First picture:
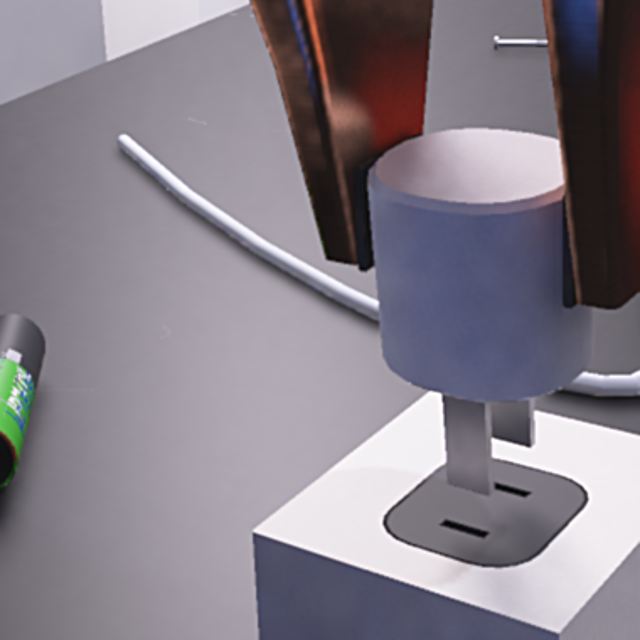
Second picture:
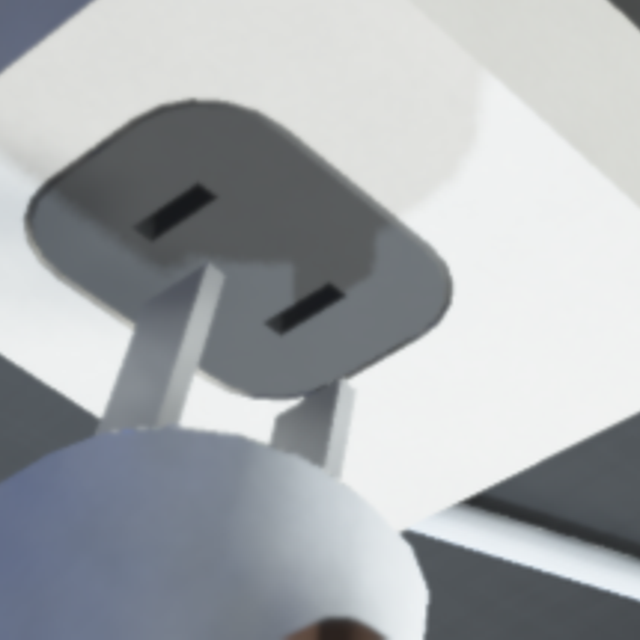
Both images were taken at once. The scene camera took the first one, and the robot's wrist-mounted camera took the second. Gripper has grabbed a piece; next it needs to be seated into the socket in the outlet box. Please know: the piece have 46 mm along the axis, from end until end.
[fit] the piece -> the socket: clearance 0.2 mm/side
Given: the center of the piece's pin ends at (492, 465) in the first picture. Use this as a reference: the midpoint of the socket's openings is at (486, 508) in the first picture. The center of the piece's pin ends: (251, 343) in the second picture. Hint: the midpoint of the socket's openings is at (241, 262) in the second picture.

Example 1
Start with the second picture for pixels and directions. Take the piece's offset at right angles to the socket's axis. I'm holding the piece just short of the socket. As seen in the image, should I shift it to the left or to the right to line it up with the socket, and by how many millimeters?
To the left, 1.6 mm
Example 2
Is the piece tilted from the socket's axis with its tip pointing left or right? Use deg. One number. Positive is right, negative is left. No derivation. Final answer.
5
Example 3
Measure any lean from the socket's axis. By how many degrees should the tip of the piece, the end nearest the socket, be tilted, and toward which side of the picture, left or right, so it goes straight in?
5° to the left
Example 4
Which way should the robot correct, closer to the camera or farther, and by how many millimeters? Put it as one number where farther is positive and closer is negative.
-1.2 mm
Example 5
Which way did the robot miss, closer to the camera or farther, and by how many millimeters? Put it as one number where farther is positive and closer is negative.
+1.2 mm
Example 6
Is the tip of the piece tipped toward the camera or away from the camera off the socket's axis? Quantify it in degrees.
away, 4 deg
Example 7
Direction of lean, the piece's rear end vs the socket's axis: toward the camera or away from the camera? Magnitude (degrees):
toward, 4 deg
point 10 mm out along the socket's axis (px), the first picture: (485, 444)
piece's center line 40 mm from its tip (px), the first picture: (478, 204)
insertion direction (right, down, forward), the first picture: [0.09, 0.94, 0.34]
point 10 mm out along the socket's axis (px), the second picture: (221, 380)
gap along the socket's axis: 5.8 mm
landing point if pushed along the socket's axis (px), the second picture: (261, 277)
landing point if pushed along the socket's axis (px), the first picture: (492, 502)
